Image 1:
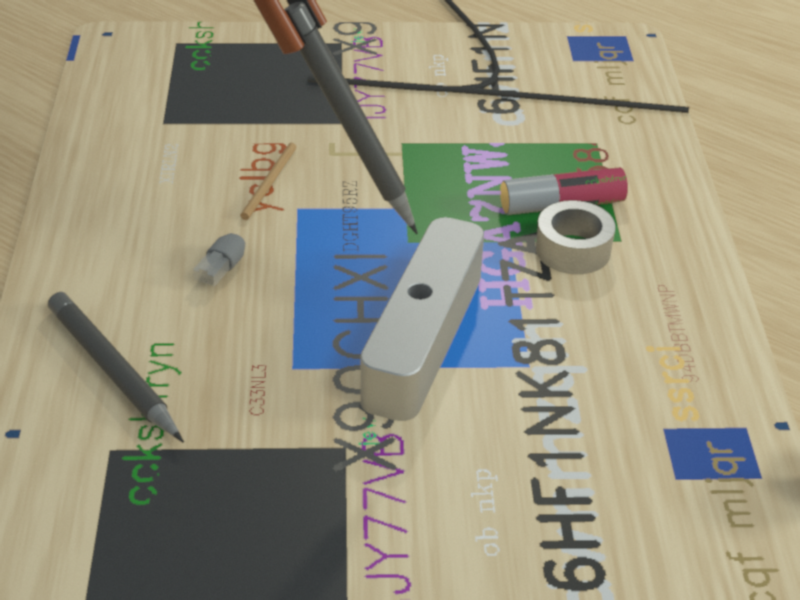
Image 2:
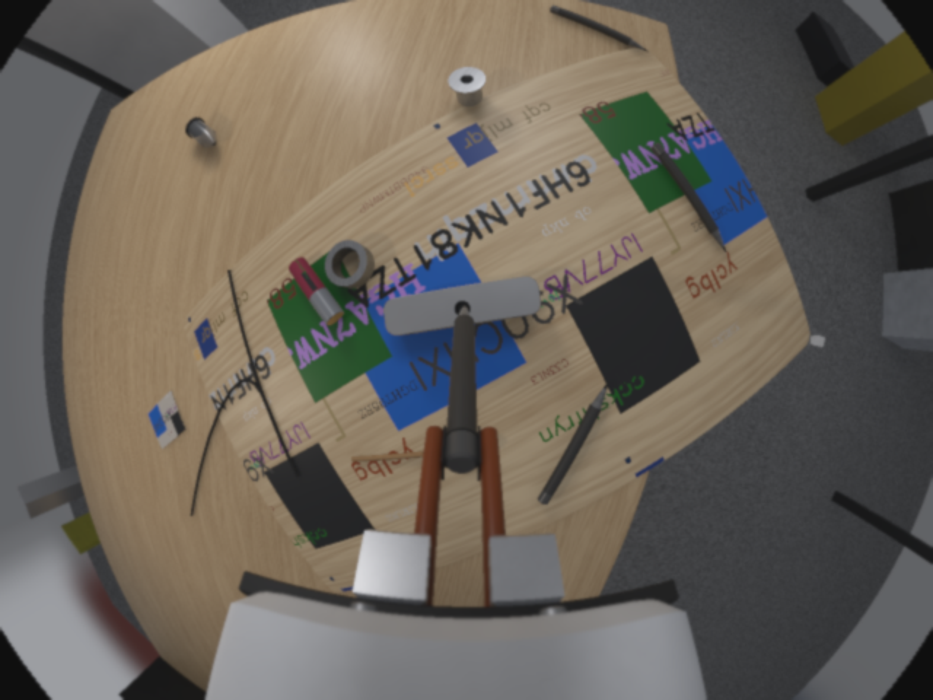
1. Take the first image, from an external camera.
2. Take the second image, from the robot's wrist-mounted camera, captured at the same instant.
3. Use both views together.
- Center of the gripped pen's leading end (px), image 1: (416, 233)
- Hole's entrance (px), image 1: (419, 291)
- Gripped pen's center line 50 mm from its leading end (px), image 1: (365, 141)
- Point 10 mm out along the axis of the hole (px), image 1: (420, 274)
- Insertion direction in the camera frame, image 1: [-0.02, 0.75, 0.66]
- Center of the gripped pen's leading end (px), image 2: (464, 305)
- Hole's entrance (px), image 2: (462, 308)
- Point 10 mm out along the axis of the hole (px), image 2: (460, 308)
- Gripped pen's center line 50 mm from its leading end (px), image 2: (463, 351)
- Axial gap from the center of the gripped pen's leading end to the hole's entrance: 37.6 mm
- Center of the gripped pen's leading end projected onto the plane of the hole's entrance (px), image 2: (470, 308)
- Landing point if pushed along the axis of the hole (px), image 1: (414, 298)

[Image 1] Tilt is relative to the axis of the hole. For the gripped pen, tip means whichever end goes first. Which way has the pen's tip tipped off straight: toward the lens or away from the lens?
Toward the lens, by 8.5°.

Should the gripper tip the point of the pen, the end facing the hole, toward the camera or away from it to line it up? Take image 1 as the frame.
Away from it

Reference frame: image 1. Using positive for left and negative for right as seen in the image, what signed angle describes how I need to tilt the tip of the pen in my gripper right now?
28.0°

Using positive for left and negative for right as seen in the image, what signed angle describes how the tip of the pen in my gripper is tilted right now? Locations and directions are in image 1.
-28.0°

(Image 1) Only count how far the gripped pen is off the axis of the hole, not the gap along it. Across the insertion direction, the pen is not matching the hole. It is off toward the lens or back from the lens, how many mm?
Toward the lens, 5.1 mm.

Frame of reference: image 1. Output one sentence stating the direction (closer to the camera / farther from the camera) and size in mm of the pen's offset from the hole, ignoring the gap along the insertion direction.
The pen is 5.1 mm closer to the camera.

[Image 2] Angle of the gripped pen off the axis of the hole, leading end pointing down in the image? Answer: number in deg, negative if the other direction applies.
-28.7

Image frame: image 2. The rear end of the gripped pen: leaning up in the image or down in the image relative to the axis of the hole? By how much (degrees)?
Down, 28.7°
